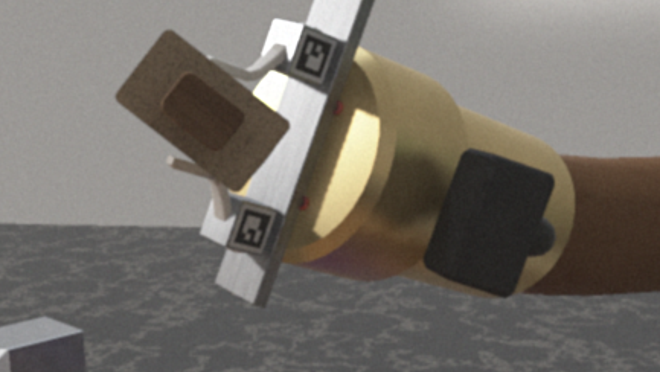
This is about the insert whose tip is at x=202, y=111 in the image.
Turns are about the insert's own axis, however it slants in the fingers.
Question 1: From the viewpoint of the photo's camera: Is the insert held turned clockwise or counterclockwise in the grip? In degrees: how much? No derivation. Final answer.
19° clockwise
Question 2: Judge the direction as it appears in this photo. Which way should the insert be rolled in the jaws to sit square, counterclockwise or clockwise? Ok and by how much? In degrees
19° counterclockwise
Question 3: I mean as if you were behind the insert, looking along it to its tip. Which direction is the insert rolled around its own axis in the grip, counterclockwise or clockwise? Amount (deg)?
19° counterclockwise
